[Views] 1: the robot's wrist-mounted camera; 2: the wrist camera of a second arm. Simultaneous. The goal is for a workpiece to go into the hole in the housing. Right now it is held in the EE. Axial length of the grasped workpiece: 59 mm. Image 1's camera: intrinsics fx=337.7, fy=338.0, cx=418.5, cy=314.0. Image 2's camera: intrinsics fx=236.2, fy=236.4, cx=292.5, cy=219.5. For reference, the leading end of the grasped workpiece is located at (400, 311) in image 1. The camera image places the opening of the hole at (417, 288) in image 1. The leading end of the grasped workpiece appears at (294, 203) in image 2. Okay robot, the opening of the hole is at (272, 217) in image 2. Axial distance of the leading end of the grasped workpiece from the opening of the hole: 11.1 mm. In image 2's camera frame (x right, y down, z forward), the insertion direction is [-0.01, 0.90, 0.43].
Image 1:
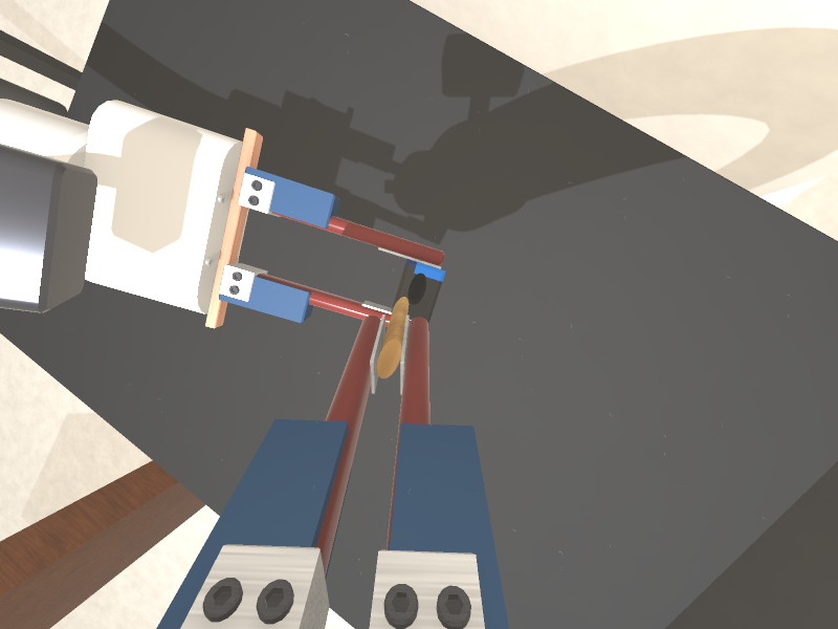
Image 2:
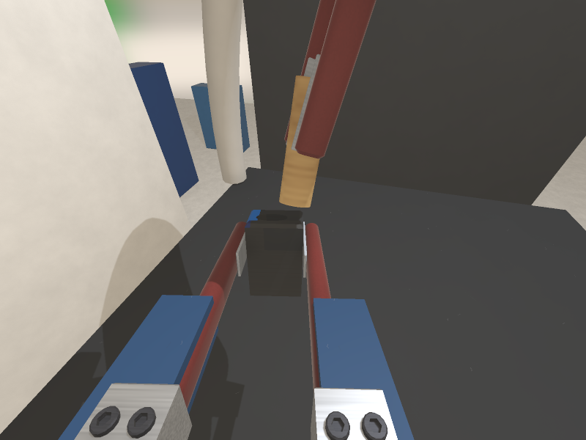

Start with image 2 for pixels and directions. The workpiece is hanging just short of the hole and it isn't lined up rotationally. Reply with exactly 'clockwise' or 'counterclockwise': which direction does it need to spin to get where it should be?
counterclockwise
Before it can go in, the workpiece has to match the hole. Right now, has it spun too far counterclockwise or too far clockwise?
clockwise
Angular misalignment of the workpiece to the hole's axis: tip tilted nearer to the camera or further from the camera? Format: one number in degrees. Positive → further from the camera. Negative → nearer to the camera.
1
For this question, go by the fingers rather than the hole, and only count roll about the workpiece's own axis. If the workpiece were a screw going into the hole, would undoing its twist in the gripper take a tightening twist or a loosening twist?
It would take a loosening twist of 19 degrees.
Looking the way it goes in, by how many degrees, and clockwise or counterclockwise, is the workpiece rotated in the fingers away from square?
It's rotated 19° clockwise away from square.
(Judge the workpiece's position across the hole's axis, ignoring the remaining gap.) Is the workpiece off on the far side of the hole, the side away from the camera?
No
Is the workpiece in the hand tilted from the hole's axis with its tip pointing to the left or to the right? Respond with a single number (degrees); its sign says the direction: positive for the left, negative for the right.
8
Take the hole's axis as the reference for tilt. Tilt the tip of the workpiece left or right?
Right
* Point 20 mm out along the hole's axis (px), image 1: (418, 293)
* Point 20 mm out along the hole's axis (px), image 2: (271, 184)
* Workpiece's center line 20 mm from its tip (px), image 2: (300, 167)
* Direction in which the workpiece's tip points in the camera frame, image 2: [-0.15, 0.89, 0.44]
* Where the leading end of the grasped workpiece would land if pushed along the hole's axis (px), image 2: (294, 222)
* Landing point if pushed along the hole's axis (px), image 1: (400, 307)
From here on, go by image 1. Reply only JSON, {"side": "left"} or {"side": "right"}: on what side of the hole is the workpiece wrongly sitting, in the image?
{"side": "left"}
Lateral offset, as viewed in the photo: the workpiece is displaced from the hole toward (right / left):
Left
